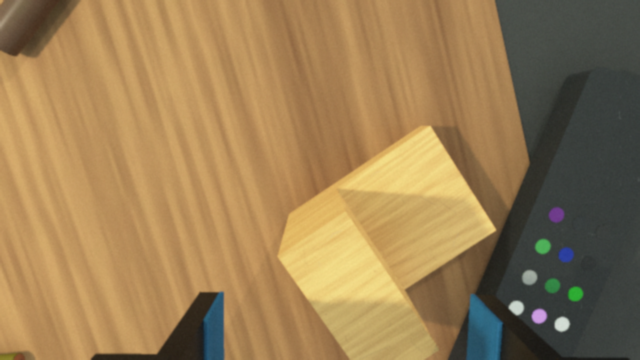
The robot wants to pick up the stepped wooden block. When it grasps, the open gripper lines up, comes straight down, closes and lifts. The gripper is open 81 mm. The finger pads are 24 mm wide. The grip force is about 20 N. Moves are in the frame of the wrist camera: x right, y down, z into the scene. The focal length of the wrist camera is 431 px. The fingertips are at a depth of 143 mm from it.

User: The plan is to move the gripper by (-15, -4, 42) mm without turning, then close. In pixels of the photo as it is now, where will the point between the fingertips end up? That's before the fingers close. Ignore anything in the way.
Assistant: (304, 283)

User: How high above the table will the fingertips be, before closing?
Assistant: 36 mm

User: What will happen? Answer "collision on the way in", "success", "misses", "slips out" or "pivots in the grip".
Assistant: collision on the way in
